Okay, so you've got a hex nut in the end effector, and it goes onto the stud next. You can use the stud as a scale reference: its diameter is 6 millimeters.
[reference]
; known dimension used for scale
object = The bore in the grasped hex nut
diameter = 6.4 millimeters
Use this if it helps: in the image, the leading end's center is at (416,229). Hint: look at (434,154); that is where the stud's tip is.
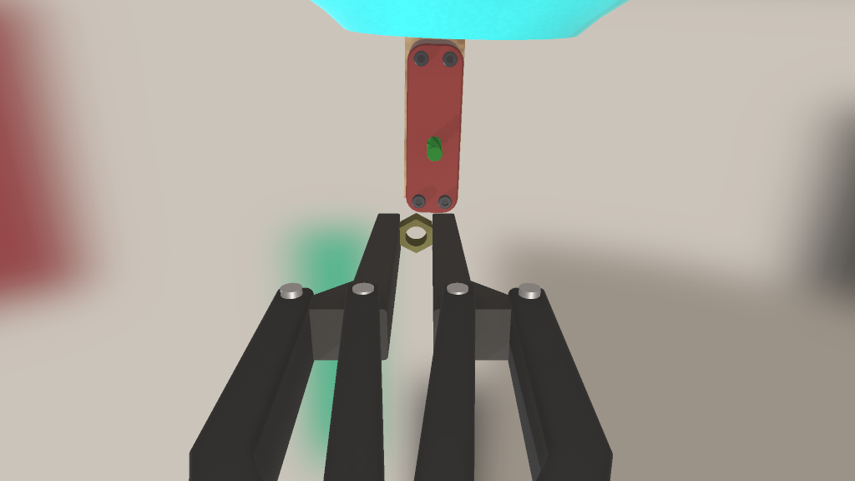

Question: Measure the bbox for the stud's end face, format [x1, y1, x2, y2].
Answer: [427, 146, 442, 161]

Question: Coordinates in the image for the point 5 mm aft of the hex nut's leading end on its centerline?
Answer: (416,236)

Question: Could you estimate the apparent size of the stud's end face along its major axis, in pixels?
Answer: 15 px

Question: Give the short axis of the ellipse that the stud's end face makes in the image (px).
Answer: 15 px

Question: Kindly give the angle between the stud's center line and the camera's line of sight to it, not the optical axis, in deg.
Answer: 14°

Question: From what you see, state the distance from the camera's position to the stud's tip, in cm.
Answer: 23.2 cm

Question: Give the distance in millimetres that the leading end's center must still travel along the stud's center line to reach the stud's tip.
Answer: Unclear from nearly end-on: about 39 to 63 mm. A look from the side would settle it.

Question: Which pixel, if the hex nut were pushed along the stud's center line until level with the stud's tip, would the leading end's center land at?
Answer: (418,176)

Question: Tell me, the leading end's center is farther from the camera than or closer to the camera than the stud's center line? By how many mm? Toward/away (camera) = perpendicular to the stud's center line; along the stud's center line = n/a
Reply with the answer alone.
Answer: farther, 9.0 mm
